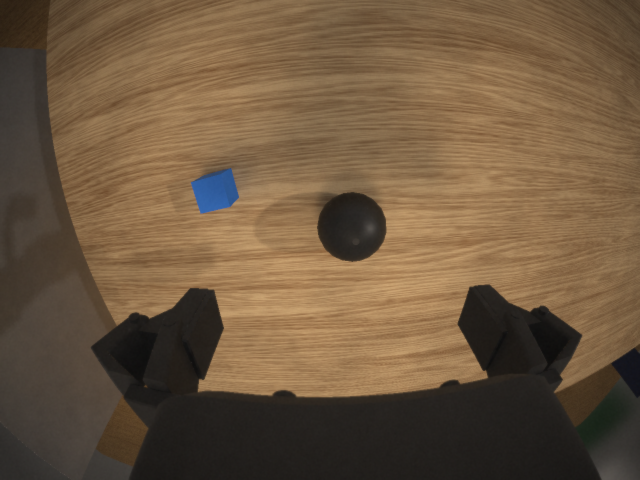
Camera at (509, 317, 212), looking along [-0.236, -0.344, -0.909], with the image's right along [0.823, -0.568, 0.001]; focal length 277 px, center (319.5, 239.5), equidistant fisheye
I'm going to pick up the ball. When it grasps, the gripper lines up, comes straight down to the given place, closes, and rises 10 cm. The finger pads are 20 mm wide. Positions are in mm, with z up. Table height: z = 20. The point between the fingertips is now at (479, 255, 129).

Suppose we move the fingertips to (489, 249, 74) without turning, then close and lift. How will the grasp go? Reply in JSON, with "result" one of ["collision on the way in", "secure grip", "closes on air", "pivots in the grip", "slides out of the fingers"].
{"result": "closes on air"}
